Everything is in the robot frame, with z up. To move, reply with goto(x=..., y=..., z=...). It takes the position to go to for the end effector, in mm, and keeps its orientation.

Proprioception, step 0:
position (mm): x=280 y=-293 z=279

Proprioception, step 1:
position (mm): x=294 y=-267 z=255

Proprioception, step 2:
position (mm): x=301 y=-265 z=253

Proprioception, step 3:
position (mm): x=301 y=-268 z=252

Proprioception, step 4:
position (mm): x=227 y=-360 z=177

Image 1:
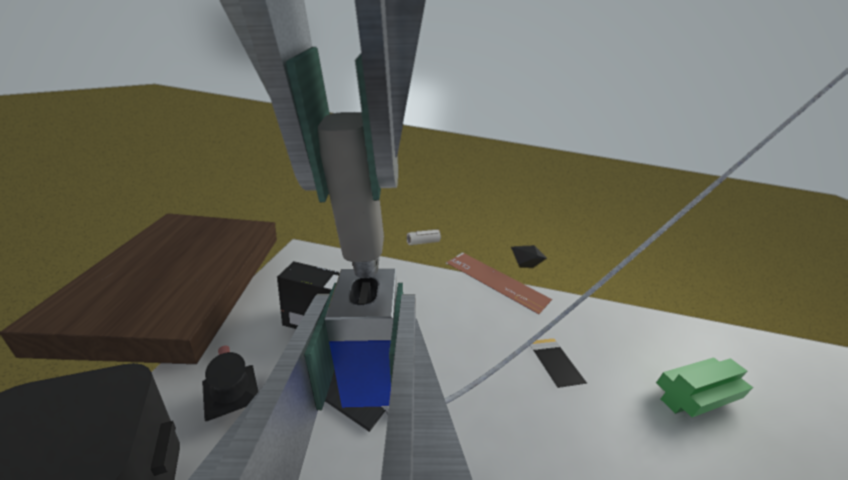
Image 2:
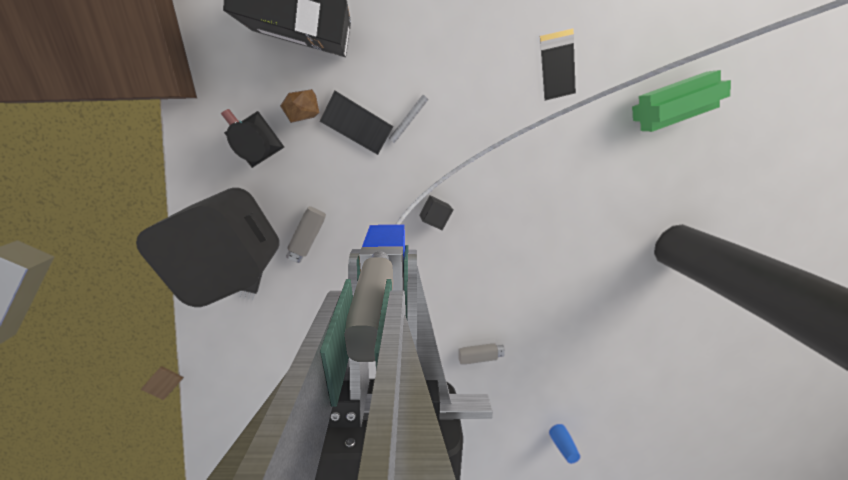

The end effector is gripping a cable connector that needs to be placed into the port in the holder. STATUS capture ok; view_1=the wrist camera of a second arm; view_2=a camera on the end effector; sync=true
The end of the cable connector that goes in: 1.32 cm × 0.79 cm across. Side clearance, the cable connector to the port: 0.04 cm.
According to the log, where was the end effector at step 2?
x=301 y=-265 z=253
